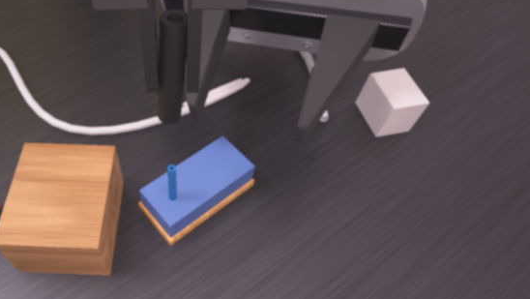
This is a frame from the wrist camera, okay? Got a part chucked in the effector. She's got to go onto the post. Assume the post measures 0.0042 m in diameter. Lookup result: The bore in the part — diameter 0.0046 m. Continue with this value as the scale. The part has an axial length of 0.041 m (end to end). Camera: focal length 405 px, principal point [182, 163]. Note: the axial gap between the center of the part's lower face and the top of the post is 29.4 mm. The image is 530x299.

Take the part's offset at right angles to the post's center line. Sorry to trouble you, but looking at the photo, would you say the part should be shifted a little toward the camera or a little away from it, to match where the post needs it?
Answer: toward
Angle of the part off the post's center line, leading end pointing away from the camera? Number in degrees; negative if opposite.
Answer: -3.4
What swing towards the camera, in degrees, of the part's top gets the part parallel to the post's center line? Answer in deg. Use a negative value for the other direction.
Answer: +3.4
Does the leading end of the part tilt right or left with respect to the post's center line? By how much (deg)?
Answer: Left, 3.9°
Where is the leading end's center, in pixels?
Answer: [169, 116]
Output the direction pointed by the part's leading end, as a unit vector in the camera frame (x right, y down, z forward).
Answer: [-0.07, 0.61, 0.79]
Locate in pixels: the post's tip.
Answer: [171, 168]
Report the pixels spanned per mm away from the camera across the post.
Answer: 1.9
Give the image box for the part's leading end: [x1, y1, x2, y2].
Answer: [157, 107, 181, 125]
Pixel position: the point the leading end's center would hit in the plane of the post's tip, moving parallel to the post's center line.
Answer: [171, 160]
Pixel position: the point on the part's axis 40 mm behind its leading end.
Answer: [174, 22]
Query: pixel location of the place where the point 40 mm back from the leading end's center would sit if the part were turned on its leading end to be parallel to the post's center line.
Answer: [165, 27]
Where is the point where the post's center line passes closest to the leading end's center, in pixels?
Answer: [169, 124]
